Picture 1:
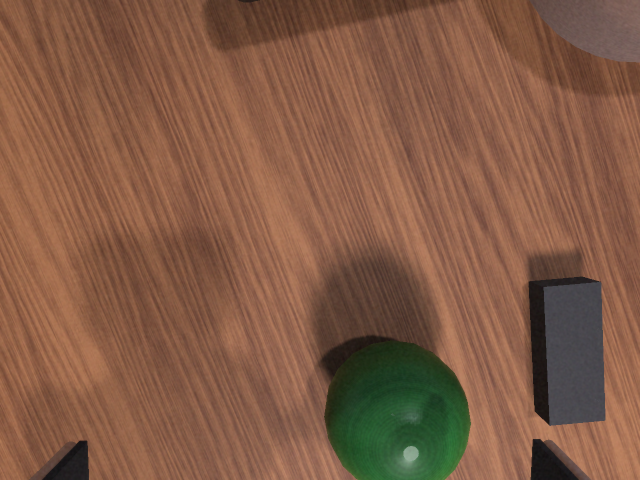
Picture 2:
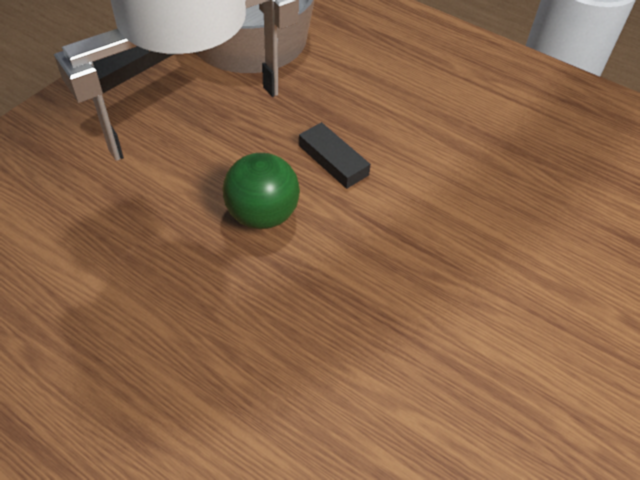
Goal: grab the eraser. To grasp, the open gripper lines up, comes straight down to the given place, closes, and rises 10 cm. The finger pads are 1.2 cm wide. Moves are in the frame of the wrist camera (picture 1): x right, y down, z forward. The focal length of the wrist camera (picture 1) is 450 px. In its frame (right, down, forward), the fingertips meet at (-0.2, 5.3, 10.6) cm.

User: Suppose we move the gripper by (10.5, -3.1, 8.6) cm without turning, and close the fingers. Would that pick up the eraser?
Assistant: Yes.
